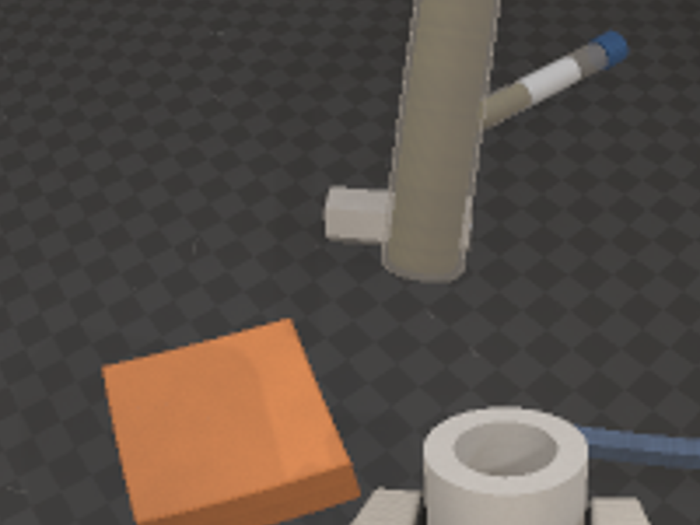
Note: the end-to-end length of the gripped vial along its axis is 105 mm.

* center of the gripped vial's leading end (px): (421, 270)
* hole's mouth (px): (505, 448)
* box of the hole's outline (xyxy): [453, 421, 557, 476]
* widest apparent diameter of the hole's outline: 104 px
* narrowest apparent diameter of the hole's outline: 55 px
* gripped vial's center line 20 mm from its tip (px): (440, 125)
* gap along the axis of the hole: 26 mm
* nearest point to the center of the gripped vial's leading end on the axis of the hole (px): (506, 283)
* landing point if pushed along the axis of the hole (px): (426, 430)
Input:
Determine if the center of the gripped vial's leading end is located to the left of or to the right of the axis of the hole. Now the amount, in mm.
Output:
left, 11 mm
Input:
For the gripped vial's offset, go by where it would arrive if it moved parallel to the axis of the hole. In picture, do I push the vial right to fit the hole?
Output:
Yes
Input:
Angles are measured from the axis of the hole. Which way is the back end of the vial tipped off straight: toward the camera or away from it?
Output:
The back end is tipped away from the camera.
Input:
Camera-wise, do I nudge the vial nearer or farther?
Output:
nearer
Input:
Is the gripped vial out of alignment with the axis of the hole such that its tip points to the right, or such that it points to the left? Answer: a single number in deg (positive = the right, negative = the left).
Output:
-8
